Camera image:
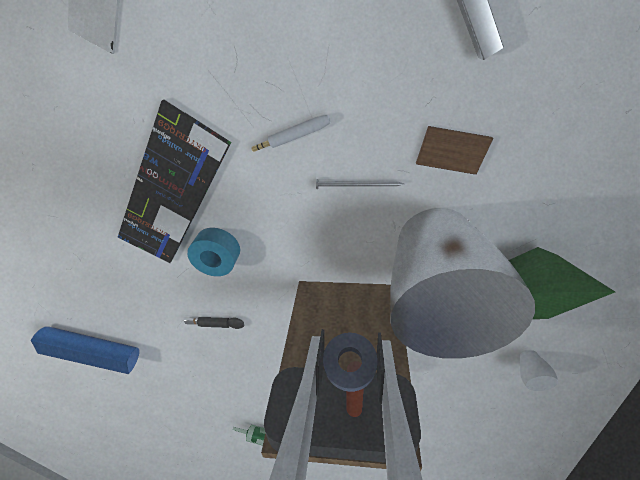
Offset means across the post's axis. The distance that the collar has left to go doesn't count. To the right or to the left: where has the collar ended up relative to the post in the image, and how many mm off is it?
To the left, 3 mm
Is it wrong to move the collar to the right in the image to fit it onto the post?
No
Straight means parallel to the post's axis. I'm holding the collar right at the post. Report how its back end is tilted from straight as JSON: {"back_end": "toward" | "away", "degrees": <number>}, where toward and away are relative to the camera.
{"back_end": "toward", "degrees": 19}
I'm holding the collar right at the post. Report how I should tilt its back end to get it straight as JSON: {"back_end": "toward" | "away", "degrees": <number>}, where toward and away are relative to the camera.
{"back_end": "away", "degrees": 19}
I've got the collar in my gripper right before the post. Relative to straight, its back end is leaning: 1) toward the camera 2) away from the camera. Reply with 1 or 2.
1
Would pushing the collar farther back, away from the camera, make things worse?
No
